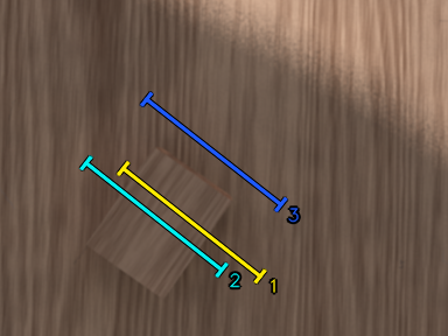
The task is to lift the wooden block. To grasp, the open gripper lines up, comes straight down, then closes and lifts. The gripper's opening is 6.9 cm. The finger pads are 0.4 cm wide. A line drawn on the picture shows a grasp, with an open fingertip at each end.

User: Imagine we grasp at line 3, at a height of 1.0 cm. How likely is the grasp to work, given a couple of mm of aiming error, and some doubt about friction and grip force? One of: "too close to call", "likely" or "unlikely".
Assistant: unlikely
